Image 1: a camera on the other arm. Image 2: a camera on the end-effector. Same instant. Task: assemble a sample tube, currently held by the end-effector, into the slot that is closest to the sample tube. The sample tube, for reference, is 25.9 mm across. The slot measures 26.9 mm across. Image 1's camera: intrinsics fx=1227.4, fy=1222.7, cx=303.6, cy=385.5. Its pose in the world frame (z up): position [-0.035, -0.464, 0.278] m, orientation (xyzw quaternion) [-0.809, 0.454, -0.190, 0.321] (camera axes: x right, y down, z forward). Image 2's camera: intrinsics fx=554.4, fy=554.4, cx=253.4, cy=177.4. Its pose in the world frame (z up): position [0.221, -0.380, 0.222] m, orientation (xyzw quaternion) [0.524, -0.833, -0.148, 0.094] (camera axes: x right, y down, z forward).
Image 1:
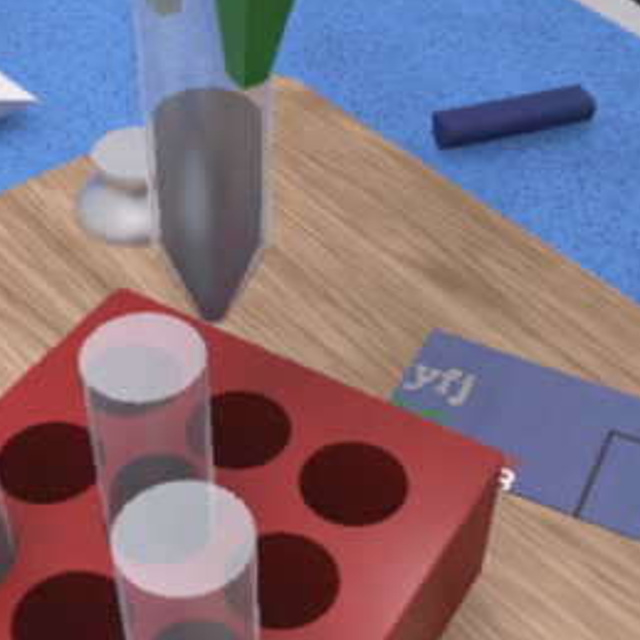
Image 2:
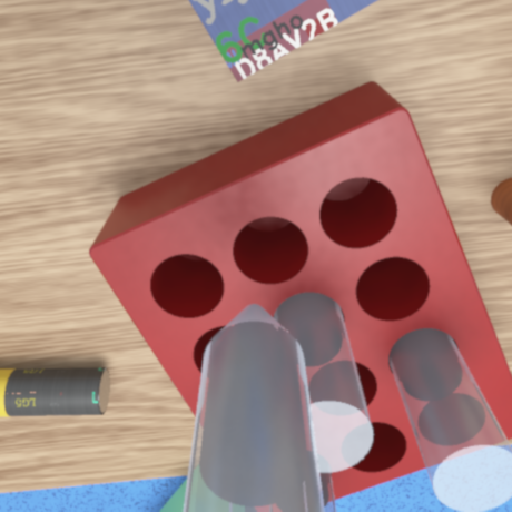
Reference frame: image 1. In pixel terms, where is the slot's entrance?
(238, 429)
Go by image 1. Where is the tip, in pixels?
(213, 317)
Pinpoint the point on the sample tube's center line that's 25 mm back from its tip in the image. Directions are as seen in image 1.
(210, 233)
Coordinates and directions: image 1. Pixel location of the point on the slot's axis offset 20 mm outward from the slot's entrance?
(236, 373)
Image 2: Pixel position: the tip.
(253, 313)
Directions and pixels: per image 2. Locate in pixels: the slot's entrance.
(270, 251)
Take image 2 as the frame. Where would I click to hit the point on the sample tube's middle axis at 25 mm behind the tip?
(253, 368)
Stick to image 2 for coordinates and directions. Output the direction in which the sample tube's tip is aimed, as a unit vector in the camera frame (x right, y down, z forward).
[0.00, -0.33, 0.94]
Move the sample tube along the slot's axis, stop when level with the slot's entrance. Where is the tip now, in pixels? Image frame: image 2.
(253, 256)
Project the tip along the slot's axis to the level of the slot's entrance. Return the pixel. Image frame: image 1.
(218, 417)
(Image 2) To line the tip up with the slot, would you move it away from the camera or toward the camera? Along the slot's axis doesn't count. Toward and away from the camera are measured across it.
toward
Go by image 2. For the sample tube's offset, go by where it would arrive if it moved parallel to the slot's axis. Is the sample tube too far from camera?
Yes
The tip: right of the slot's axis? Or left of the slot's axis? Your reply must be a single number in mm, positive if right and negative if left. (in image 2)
-6
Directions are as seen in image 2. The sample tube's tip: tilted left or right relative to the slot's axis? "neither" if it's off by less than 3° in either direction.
neither
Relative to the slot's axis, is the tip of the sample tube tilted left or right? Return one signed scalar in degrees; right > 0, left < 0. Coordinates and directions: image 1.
-1
